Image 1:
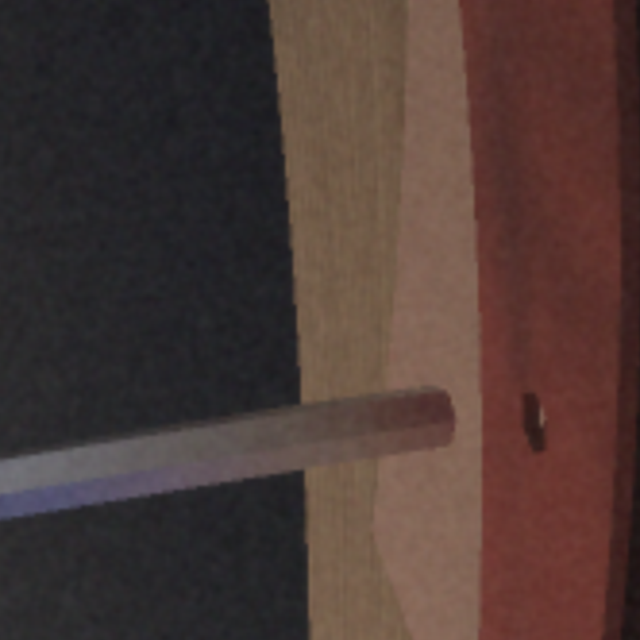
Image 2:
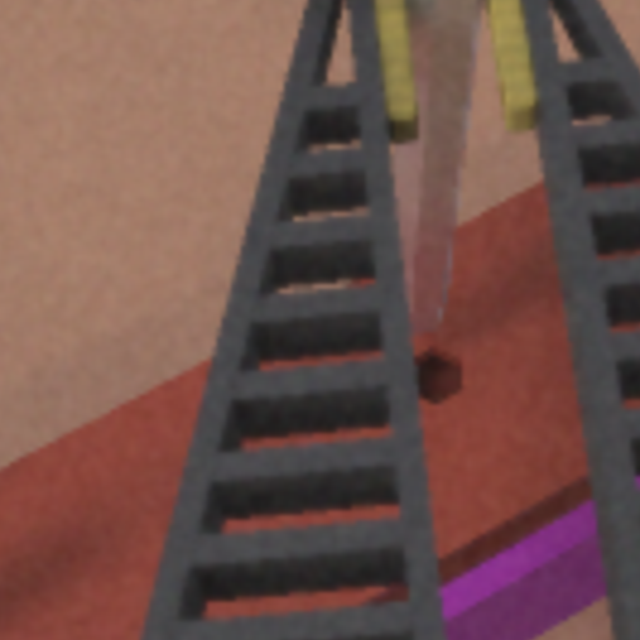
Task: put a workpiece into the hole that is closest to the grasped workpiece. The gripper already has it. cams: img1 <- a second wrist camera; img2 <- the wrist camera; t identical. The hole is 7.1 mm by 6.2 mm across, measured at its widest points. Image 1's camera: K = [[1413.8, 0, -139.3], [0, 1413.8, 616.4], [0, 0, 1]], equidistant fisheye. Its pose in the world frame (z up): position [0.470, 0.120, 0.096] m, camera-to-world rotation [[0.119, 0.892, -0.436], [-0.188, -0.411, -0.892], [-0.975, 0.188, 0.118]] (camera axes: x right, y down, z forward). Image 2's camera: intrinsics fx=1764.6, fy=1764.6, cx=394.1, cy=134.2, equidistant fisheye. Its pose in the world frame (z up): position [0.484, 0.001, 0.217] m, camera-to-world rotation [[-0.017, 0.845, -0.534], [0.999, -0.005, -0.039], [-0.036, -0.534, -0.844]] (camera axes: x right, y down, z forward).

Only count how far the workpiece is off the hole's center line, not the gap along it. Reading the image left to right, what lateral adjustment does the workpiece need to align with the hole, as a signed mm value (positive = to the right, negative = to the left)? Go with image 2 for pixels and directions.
+1.7 mm

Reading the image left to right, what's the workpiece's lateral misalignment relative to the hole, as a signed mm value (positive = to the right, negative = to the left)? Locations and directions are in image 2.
-1.7 mm

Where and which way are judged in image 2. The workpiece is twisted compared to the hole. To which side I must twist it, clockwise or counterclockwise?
Counterclockwise

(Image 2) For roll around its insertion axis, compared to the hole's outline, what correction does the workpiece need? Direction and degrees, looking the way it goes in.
Counterclockwise 15.5°

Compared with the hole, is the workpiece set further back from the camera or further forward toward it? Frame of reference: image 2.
Further back
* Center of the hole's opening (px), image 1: (533, 422)
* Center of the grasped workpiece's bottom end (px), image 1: (445, 414)
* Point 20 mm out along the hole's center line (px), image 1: (352, 455)
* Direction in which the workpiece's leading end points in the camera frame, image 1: [0.98, -0.17, -0.06]
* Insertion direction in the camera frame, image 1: [0.98, -0.19, -0.12]
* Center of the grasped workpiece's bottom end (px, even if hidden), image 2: (416, 311)
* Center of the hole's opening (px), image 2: (434, 375)
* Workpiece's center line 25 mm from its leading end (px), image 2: (426, 194)
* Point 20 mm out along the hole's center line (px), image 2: (431, 292)
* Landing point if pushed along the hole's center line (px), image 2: (418, 344)
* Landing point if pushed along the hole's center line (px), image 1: (517, 401)

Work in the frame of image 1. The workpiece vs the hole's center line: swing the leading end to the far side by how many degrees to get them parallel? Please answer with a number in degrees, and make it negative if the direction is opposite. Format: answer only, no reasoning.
-3.5
